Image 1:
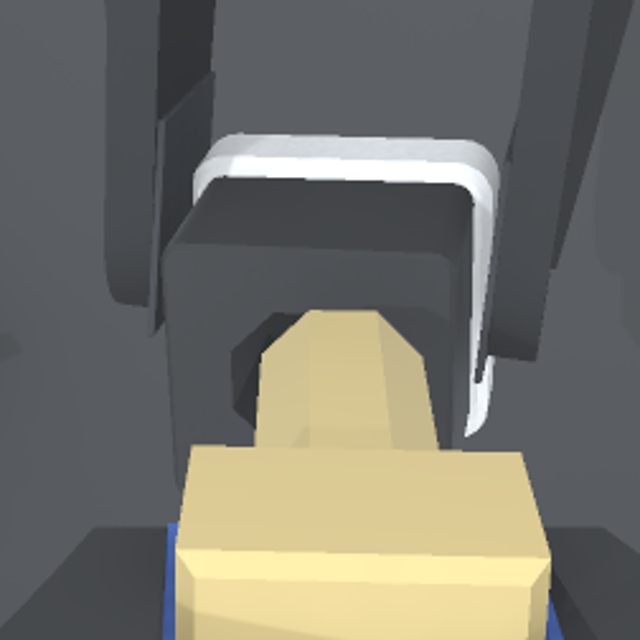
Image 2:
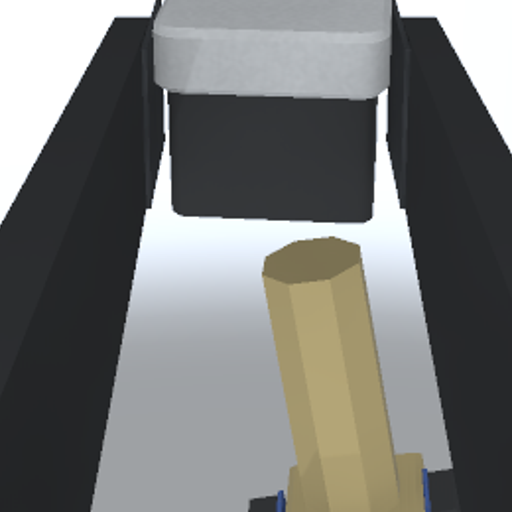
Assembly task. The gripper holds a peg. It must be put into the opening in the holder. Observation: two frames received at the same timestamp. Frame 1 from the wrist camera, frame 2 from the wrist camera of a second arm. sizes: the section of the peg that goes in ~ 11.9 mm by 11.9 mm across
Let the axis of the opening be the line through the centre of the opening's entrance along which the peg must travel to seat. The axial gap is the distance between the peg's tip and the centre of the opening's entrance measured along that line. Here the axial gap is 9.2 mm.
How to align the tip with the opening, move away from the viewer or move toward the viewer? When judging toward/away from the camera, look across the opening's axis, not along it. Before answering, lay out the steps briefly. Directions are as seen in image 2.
Image 2: tip at [311, 259], opening at [279, 173]
Image 1: tip at [340, 386], opening at [307, 384]
Let g be the gap along the axis, d the offset away from image 2's camera, and s the offset to the right in image 2
s ≈ 3.8 mm
In image 2 it looks 10.5 mm out along the axis: 0.88 g - 0.48 d + 0.01 s = 10.5
In image 1 it looks -0.8 mm out along the axis: 0.47 g + 0.85 d - 0.24 s = -0.8
Solving: g = 9.2 mm, d = -4.9 mm
Answer: away

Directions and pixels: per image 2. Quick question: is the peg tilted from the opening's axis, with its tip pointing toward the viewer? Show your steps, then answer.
Tip at [311, 259]
30 mm back along its center line: [349, 475]
If it were straight, that would be at [310, 459]
The difference has a component of 19.1 px toward the viewer
At about 5.41 px/mm, that's 19.1 / 5.41 = 3.5 mm
Its back end leans asin(3.5 / 30) = 7° that way, so its tip points away from the viewer
Answer: no

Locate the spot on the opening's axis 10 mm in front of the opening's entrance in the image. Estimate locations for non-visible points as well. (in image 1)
[284, 442]

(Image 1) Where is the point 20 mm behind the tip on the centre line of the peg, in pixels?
[345, 495]

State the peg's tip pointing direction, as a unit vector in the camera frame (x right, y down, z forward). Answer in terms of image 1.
[0.05, -0.36, 0.93]

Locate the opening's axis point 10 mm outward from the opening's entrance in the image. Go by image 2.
[280, 243]

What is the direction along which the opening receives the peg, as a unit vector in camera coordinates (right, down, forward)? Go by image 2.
[-0.01, -0.94, -0.34]

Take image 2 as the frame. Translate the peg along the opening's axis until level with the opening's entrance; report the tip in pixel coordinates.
[311, 193]

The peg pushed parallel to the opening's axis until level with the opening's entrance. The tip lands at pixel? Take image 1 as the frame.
[359, 335]

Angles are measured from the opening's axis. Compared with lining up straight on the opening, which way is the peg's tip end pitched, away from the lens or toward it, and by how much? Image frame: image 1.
Away from the lens, 9°

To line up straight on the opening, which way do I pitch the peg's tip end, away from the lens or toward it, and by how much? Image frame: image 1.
Toward the lens, 9°

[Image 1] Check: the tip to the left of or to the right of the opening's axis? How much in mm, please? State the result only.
right, 2.5 mm

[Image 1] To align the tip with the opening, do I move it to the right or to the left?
left
